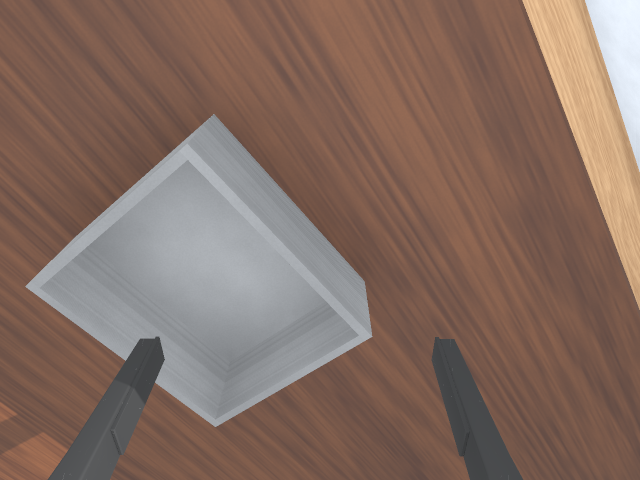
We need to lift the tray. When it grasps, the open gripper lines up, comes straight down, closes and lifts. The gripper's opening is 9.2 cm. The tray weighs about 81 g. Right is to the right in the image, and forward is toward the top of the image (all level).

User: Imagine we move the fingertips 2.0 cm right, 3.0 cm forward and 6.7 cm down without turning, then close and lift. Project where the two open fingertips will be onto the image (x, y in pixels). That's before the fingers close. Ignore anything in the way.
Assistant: (244, 190) and (454, 190)

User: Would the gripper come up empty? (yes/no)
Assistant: no
